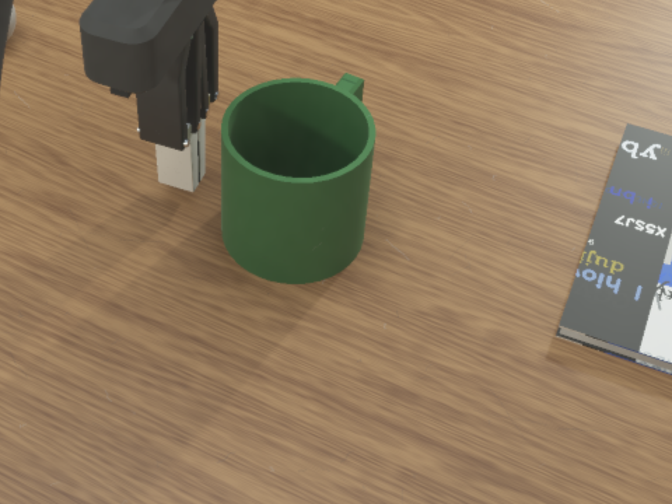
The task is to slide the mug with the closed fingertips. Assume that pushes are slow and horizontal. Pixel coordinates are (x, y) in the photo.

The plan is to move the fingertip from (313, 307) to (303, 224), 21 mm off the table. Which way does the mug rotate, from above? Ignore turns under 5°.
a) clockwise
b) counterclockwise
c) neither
c
